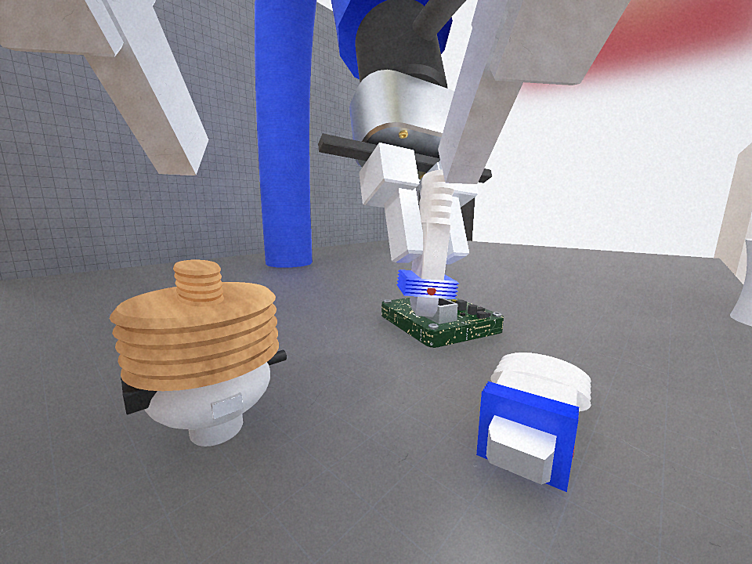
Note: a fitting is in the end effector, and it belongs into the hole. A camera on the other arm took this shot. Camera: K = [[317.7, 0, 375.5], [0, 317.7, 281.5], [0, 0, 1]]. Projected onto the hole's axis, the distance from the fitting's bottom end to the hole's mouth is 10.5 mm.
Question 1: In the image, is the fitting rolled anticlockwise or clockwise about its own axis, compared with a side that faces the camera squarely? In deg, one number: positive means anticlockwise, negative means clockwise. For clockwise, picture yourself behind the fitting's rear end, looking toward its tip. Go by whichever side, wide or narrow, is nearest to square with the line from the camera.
+14

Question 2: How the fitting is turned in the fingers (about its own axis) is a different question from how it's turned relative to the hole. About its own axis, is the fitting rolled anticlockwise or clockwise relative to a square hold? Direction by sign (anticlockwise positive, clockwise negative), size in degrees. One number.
-22

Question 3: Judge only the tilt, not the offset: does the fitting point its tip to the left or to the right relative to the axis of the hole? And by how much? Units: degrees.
left, 5°

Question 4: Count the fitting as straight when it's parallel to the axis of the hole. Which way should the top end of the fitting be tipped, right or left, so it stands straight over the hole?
It should be tipped left.

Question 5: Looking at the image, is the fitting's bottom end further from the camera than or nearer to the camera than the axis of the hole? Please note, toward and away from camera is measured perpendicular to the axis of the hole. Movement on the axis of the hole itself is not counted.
nearer

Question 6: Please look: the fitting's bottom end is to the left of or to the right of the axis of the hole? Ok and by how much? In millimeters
left, 10.2 mm

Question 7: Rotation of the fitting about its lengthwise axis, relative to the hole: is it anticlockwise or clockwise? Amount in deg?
clockwise, 22°
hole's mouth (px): [438, 300]
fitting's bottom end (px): [421, 312]
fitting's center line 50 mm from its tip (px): [432, 222]
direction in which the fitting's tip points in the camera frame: [-0.09, 0.98, 0.17]
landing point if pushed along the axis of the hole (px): [421, 329]
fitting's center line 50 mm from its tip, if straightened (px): [424, 222]
